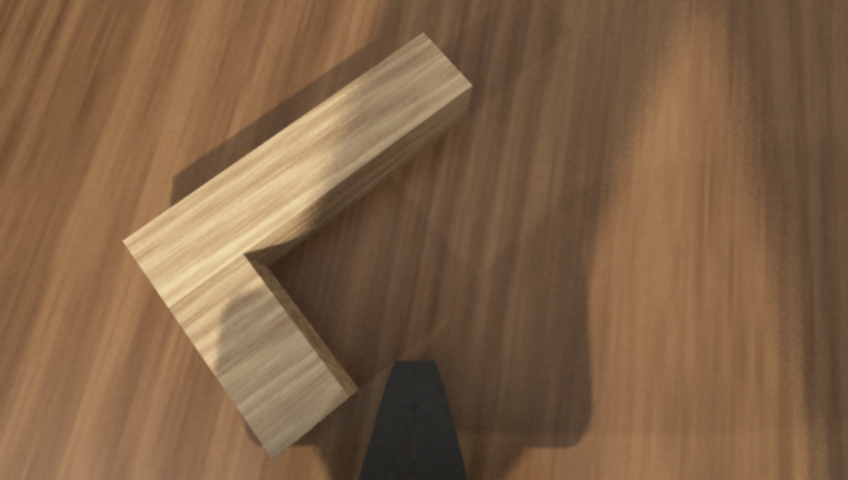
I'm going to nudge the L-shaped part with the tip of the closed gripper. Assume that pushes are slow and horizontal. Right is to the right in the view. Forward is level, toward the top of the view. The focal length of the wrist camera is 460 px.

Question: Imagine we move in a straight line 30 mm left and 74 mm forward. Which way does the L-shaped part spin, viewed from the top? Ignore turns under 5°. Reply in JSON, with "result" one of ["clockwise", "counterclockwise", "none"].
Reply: {"result": "counterclockwise"}
